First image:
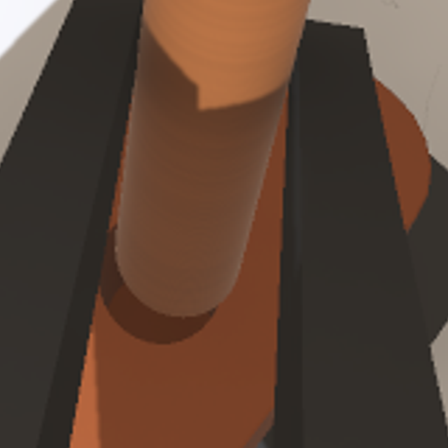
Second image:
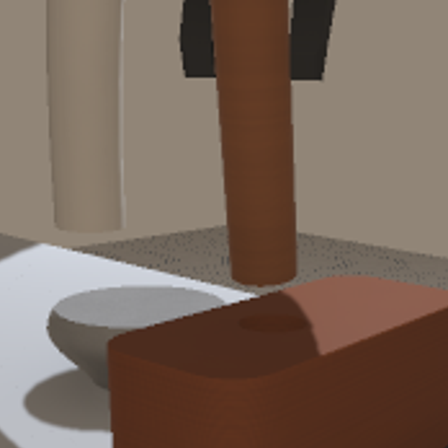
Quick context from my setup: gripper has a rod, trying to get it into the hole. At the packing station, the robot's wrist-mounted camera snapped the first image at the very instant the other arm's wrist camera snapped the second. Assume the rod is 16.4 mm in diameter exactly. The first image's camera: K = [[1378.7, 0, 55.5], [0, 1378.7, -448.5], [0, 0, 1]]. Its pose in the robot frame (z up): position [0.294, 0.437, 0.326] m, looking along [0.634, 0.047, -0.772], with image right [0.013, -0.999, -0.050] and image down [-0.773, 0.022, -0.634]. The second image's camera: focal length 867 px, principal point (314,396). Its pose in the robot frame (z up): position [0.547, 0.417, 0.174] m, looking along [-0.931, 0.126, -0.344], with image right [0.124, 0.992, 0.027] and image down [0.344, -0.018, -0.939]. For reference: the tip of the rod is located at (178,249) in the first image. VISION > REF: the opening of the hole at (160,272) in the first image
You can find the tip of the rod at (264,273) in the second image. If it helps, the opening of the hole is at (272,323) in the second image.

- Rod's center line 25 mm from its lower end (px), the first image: (194,159)
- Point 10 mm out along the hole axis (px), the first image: (160,254)
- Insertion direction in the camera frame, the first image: [0.05, 0.63, 0.77]
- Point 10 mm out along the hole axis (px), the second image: (273,283)
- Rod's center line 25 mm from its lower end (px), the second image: (258,171)
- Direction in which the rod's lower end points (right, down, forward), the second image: [0.02, 0.86, 0.51]
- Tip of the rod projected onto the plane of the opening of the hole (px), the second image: (263,323)
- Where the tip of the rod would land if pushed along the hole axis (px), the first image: (176,271)

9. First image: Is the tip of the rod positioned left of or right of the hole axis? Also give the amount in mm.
2.2 mm right

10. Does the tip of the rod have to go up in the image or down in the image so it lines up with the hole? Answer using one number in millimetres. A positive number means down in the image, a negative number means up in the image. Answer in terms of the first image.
0.0

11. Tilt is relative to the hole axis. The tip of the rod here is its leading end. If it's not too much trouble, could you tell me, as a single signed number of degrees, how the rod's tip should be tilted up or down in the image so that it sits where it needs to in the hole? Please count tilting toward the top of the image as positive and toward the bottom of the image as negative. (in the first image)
+10°

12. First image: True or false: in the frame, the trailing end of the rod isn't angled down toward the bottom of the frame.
True

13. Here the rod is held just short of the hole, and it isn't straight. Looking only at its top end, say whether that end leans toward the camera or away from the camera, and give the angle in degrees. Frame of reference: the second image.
Toward the camera, 10°

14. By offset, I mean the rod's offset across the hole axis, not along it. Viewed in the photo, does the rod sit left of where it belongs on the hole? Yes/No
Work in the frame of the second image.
Yes

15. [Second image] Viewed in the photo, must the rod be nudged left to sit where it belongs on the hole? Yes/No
No

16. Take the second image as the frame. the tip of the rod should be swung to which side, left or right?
left

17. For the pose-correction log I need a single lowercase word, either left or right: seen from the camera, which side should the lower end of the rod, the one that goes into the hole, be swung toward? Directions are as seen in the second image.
left
